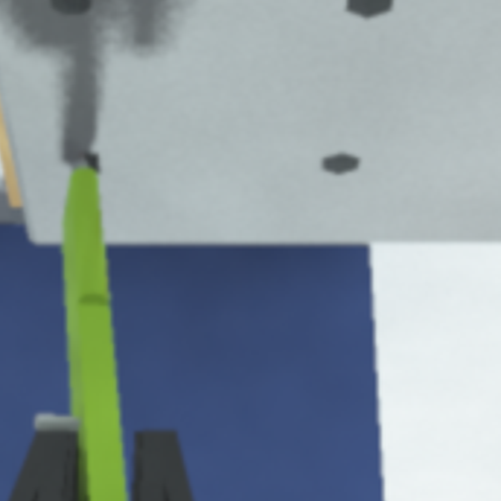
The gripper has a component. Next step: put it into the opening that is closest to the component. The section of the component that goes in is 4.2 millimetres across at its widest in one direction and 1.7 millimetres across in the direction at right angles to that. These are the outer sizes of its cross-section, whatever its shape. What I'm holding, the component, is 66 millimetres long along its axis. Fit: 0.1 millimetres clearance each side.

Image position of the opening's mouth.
(91, 163)
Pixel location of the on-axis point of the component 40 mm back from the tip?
(95, 423)
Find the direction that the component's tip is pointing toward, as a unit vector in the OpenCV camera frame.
[-0.10, -0.69, 0.72]
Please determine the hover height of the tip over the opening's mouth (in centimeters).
0.2 cm
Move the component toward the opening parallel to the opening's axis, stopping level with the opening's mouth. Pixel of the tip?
(78, 161)
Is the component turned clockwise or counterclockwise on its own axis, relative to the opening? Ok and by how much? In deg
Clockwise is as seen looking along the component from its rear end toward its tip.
Hard to tell from this view: probably between 20 deg clockwise and 17 deg counterclockwise. I'd look again from closer, or from another side.
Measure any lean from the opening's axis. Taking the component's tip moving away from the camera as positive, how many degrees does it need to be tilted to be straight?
-24°
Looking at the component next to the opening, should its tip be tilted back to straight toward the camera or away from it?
Its tip should be tilted back toward the camera.
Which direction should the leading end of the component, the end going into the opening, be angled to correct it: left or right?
right
